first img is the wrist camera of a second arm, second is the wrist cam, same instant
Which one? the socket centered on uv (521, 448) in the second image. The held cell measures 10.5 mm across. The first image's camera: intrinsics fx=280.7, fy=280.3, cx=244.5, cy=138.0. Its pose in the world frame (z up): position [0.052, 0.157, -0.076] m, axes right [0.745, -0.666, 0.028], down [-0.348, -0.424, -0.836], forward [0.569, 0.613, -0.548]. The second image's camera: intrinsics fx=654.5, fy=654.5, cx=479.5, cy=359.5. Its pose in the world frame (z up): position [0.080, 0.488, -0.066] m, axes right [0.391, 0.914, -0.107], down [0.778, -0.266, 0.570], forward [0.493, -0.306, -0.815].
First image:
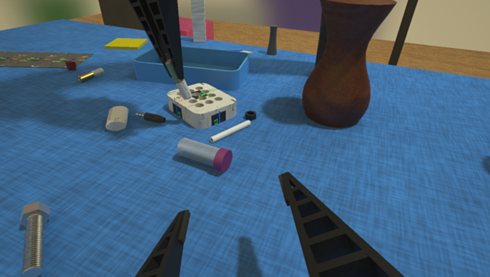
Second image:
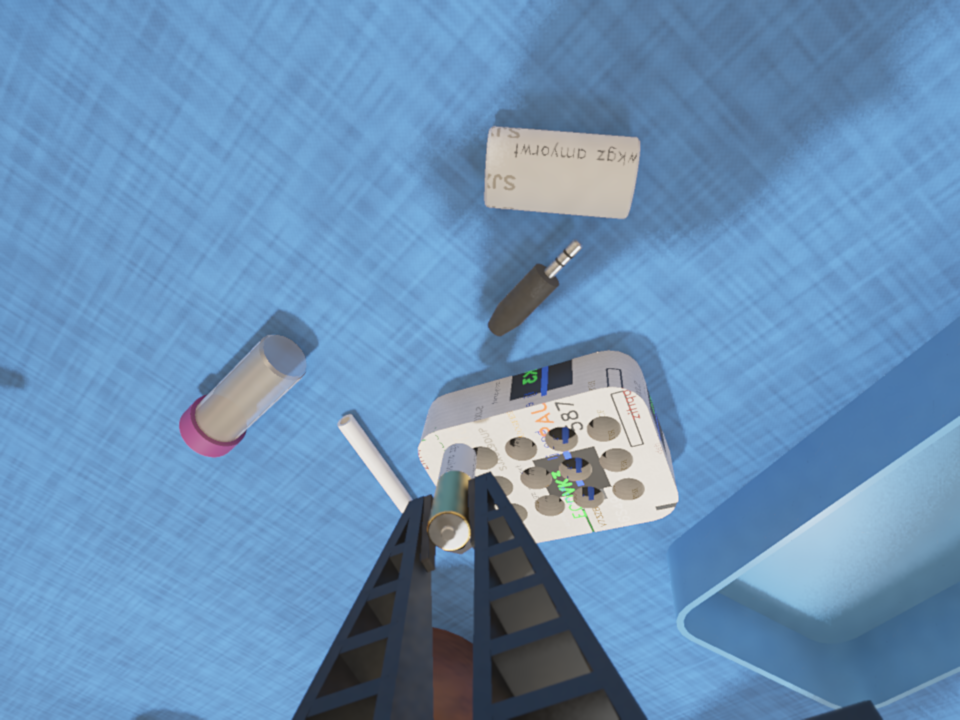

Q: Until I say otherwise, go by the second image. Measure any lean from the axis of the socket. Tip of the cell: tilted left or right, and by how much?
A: Left by 2°
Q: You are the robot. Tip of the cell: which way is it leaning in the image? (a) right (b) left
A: b
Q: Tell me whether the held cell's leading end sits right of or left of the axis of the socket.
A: left
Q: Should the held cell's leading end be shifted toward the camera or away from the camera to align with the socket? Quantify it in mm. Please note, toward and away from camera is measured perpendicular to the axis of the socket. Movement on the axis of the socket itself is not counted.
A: 6.2 mm away
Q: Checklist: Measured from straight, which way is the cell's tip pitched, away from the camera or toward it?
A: The tip is pitched 20° away from the camera.
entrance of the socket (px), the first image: [192, 101]
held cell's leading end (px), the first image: [187, 96]
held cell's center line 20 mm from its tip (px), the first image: [179, 81]
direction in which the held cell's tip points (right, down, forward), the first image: [0.32, 0.77, 0.55]
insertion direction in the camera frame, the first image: [-0.03, 0.84, 0.55]
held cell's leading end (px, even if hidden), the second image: [459, 458]
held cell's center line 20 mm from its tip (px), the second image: [455, 487]
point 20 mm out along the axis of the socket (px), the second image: [517, 493]
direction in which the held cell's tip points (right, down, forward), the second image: [0.03, -0.26, 0.97]
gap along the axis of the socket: 14.7 mm
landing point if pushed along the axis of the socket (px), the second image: [465, 426]
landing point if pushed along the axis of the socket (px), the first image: [188, 108]
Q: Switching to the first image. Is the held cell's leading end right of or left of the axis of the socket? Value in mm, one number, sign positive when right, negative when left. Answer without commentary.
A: -5.4
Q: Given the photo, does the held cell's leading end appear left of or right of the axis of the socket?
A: left
